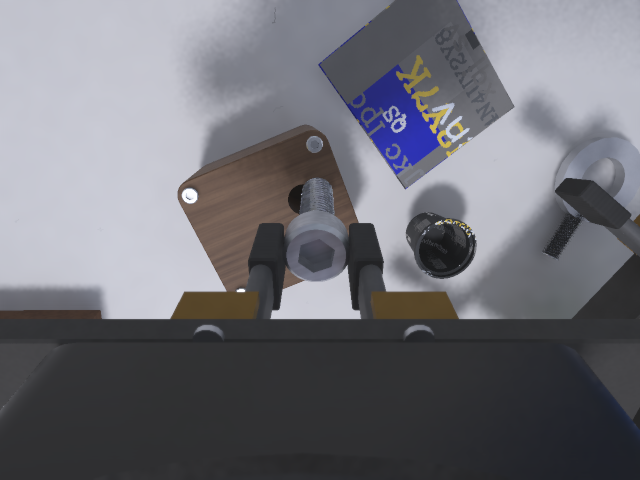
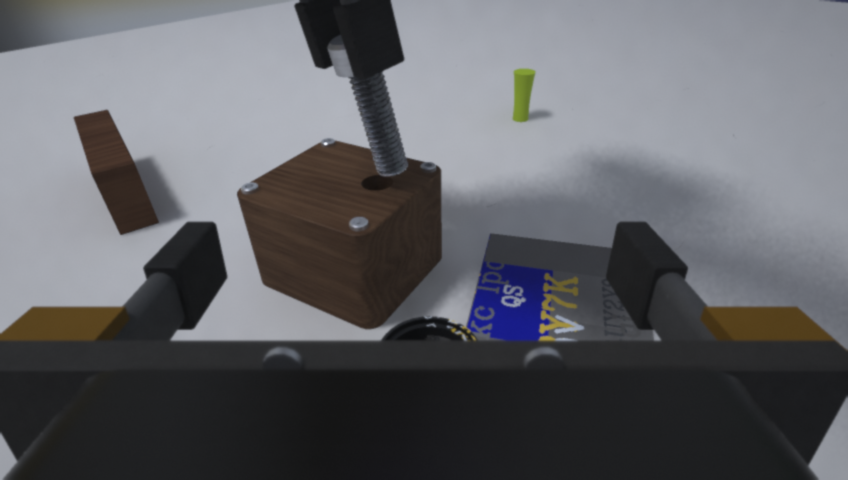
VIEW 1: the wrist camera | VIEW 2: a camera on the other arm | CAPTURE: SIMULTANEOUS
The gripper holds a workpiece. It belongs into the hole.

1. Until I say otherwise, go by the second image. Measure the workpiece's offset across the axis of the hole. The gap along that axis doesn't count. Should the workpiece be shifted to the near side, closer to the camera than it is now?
No
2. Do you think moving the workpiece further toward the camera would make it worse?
Yes
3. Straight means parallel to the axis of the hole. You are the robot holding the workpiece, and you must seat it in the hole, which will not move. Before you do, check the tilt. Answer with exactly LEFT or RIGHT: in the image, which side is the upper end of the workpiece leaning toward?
LEFT
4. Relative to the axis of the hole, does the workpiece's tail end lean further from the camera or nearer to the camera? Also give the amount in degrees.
0.2° nearer
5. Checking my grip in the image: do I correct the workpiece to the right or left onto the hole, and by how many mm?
Left, 6.3 mm
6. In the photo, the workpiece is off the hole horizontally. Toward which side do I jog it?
The left side
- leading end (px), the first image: (317, 191)
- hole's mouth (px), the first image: (303, 199)
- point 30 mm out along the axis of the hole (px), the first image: (308, 220)
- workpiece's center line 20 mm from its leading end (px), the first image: (316, 213)
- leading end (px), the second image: (392, 168)
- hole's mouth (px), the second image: (377, 182)
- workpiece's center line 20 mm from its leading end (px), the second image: (378, 119)
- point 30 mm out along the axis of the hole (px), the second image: (370, 106)
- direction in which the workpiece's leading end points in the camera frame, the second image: [0.22, 0.78, 0.59]
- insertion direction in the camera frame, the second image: [0.03, 0.81, 0.58]
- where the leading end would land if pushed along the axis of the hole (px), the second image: (394, 183)
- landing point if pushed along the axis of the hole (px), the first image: (315, 188)
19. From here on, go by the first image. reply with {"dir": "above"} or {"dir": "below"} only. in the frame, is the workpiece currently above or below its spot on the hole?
{"dir": "above"}
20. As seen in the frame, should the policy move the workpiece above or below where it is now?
Below
